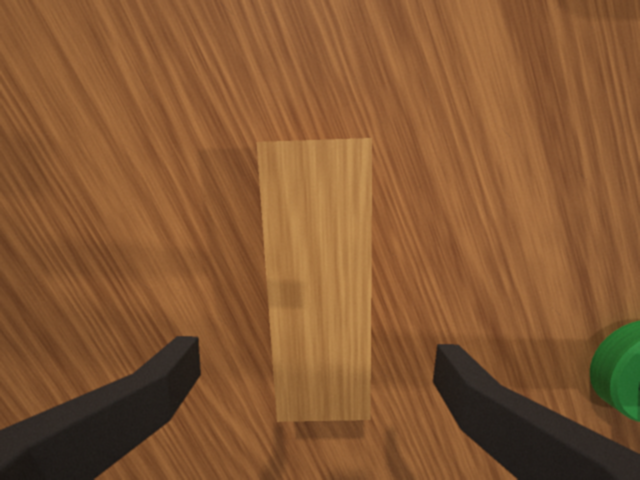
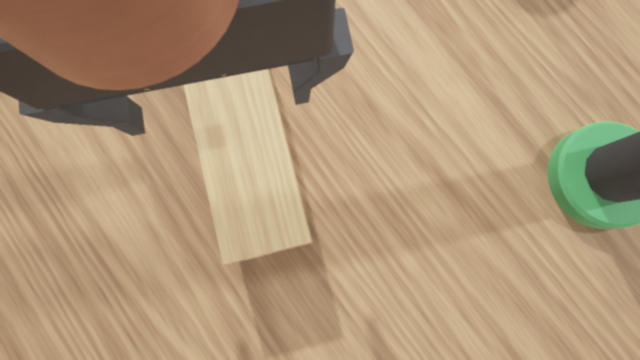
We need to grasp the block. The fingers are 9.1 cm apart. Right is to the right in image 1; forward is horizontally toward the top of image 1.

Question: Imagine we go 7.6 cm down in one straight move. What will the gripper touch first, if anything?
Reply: Nothing
